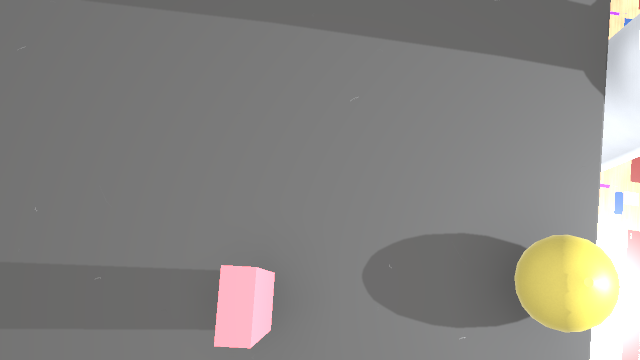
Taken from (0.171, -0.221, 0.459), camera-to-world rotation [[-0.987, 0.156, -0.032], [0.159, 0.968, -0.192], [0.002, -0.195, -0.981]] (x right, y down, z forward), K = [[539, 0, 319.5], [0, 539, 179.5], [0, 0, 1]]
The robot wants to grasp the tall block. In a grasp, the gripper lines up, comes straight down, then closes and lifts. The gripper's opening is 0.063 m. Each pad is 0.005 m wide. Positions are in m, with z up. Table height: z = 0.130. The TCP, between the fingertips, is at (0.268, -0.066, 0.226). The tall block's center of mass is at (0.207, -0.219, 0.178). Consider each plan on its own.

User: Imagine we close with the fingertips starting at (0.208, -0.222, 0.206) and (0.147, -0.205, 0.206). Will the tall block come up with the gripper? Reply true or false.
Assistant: false

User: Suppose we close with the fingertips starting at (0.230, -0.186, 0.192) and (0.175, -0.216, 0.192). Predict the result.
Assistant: It slips out as the fingers close.

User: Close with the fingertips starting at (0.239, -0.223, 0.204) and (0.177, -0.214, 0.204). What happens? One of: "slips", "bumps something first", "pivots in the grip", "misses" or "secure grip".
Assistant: secure grip

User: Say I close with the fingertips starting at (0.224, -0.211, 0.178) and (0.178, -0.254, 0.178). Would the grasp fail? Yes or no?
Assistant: Yes
